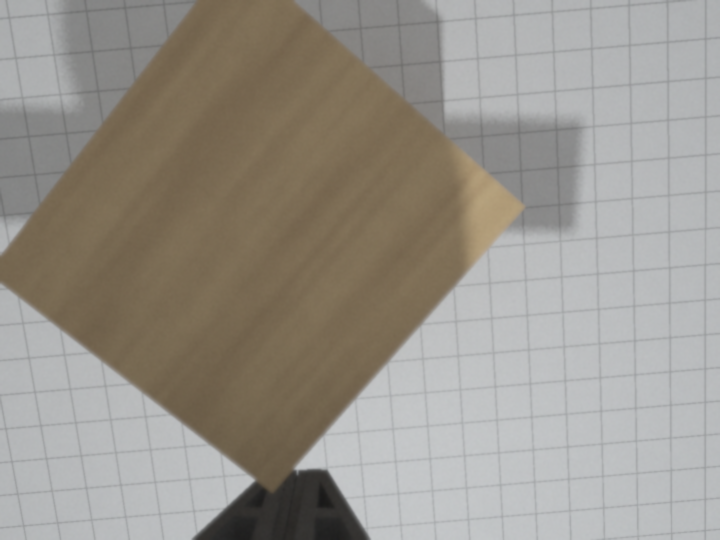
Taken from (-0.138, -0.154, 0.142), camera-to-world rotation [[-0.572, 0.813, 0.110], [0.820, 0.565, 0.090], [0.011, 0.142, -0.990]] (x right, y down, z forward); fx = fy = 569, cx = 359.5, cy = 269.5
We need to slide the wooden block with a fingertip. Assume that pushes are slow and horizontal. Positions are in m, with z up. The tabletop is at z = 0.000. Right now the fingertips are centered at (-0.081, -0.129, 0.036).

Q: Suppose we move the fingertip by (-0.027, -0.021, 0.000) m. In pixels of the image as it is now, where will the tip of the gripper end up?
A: (286, 329)

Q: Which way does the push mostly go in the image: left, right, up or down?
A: up

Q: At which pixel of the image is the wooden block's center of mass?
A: (284, 224)

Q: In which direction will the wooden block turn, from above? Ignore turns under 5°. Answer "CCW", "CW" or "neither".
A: neither

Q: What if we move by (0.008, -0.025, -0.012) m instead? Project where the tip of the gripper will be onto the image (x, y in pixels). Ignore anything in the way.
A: (188, 436)

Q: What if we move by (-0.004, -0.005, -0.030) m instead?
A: (300, 408)

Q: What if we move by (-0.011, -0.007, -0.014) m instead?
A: (306, 409)
